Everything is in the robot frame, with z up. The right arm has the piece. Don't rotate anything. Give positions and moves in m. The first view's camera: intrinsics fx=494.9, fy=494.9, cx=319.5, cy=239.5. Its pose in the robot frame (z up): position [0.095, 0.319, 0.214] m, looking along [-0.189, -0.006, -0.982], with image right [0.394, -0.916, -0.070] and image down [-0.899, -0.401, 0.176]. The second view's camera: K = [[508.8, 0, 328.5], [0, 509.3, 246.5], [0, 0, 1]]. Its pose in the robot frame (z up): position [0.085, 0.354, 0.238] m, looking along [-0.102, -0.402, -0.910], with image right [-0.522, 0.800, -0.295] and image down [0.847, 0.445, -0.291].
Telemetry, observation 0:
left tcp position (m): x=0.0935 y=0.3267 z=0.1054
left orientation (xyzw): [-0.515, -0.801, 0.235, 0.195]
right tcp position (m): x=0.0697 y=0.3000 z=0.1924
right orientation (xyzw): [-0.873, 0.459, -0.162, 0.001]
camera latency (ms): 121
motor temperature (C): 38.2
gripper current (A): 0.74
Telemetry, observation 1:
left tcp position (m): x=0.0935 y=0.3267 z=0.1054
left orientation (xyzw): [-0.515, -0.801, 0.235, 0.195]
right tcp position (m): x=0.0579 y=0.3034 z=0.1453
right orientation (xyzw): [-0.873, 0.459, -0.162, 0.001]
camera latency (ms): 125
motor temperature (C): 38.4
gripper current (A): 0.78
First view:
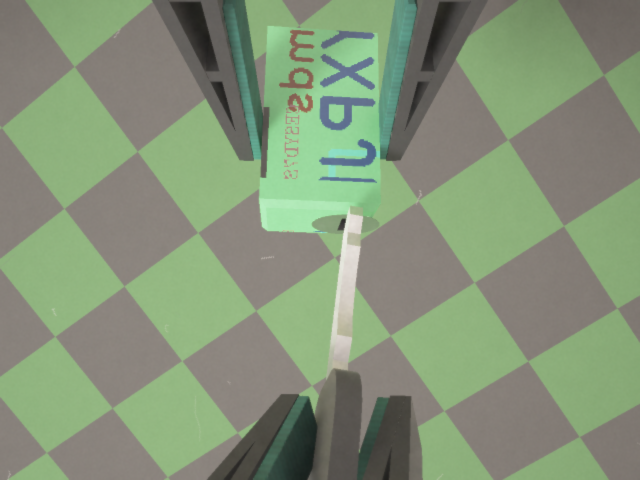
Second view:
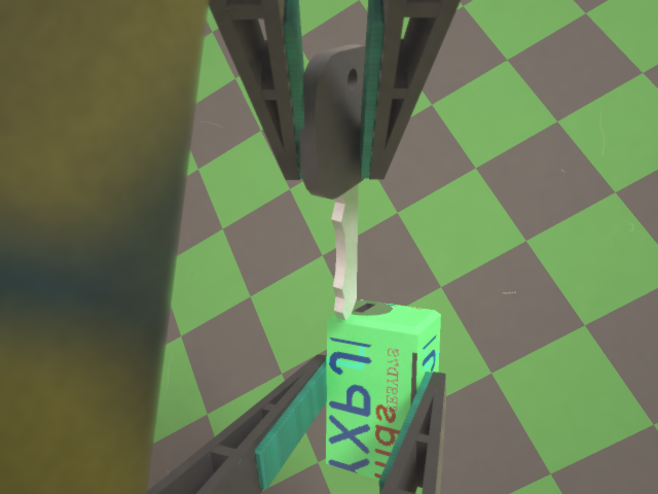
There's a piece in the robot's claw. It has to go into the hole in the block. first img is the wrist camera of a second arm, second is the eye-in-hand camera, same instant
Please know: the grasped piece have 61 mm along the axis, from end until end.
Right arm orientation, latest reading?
[-0.873, 0.459, -0.162, 0.001]
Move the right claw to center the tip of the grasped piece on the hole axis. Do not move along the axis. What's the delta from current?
x=-0.0054 y=-0.0001 z=-0.0105
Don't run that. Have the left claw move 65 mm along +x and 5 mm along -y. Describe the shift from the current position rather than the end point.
x=0.0650 y=-0.0050 z=0.0000
